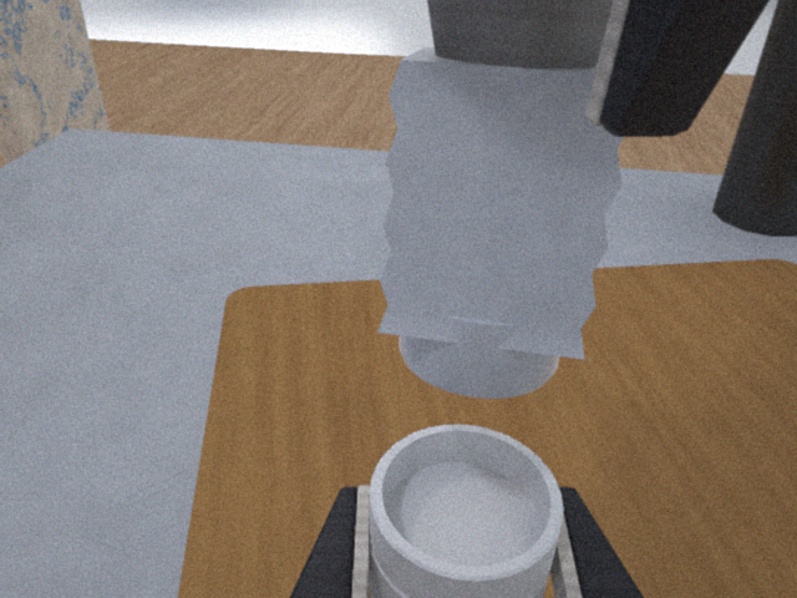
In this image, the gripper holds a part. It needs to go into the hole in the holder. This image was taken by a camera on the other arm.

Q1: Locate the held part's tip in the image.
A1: (476, 355)
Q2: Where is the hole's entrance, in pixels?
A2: (465, 491)
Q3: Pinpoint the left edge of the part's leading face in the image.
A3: (403, 345)
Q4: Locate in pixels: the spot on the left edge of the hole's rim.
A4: (383, 478)
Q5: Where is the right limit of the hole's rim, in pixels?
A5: (550, 504)
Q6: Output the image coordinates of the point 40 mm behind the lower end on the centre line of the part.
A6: (516, 39)
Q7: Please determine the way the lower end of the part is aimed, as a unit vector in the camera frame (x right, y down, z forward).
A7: [-0.06, 0.90, 0.43]
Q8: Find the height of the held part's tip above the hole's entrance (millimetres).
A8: 20.2 mm
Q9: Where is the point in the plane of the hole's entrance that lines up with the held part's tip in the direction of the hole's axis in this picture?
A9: (465, 459)
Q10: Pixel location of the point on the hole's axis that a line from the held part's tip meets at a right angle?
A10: (478, 385)
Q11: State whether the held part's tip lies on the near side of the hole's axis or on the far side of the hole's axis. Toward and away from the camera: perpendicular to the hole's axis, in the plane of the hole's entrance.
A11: far side
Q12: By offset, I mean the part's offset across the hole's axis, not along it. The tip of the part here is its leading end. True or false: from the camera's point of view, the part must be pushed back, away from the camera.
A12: False
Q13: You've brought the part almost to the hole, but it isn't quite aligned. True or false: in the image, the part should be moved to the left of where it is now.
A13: False
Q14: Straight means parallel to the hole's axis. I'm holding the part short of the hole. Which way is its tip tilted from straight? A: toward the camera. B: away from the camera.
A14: A
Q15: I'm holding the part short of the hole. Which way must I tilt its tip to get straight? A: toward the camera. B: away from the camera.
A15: B
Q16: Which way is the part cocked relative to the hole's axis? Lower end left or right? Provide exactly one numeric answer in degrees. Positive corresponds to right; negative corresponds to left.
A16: -0.6
